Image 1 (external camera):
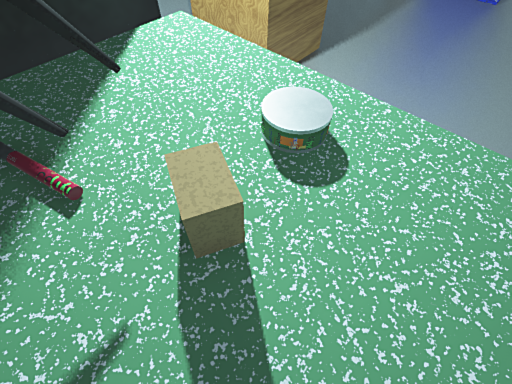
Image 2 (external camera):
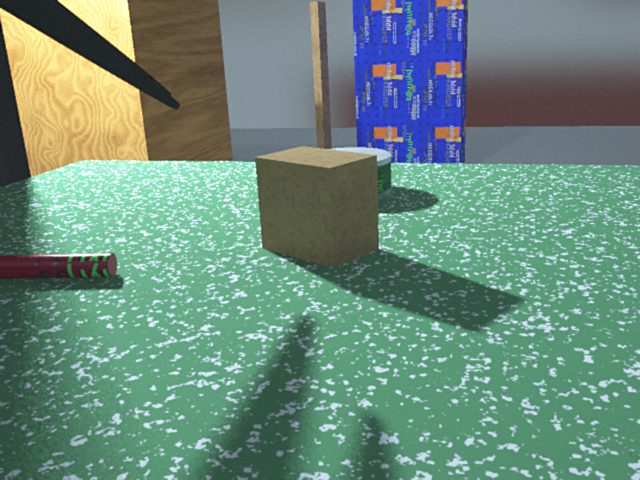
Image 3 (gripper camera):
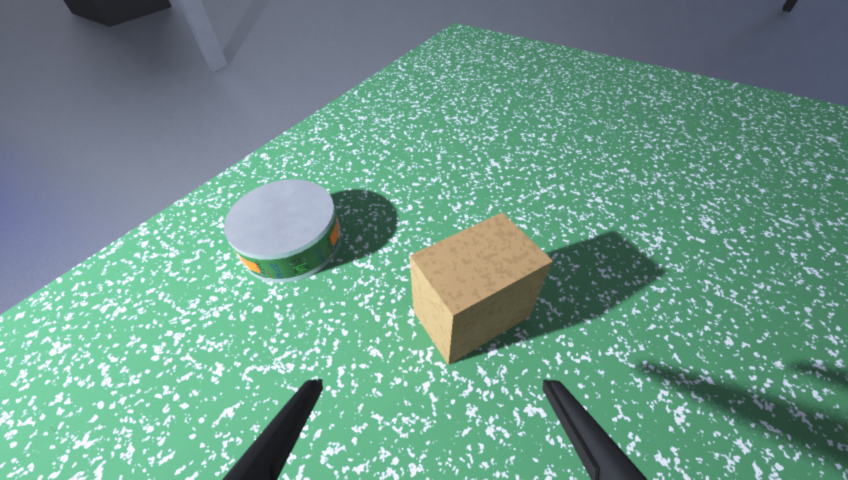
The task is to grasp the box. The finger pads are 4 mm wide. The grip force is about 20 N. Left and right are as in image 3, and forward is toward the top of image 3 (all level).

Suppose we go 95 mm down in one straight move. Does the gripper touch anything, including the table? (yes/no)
no
